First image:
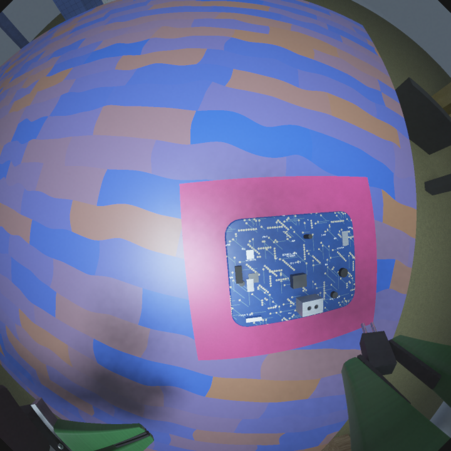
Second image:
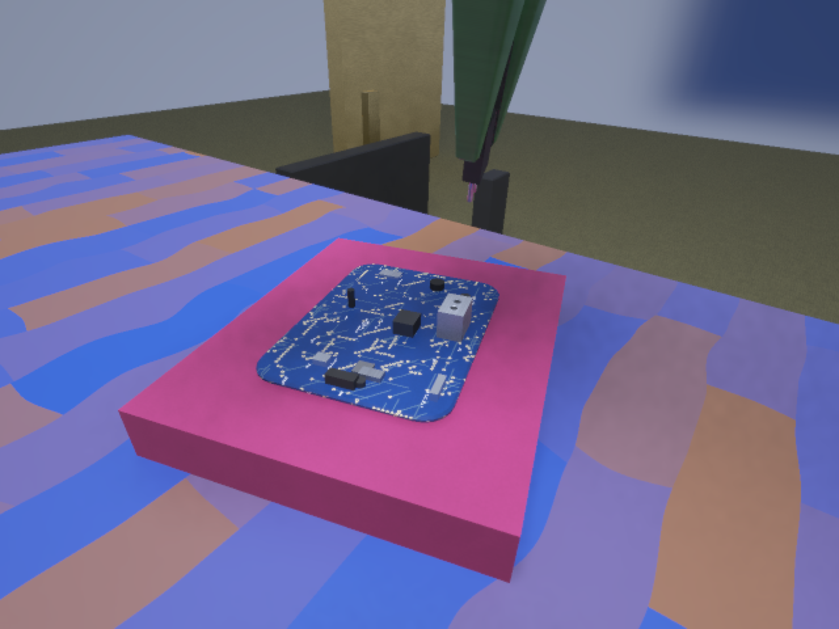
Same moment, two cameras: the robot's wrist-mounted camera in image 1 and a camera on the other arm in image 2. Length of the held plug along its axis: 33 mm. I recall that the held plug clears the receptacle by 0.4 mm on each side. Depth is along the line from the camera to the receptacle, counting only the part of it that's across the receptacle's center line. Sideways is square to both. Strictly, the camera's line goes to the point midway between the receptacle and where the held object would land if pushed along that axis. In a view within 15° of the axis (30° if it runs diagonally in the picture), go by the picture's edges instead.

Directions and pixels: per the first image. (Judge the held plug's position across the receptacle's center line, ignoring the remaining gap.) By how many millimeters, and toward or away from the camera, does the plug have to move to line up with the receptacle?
10.0 mm toward the camera.

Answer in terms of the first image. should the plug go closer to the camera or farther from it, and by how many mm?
closer to the camera, 10.0 mm

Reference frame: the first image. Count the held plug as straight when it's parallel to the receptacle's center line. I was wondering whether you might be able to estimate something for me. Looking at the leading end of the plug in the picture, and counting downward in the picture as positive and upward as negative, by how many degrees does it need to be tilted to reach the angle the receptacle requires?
+23°

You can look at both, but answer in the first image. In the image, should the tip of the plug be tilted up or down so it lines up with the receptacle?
down

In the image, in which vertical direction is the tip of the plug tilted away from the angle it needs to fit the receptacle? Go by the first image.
Up

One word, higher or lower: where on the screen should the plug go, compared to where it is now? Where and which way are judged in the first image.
lower

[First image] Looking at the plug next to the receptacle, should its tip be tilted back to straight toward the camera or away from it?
Its tip should be tilted back toward the camera.

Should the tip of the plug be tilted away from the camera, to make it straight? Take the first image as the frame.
No
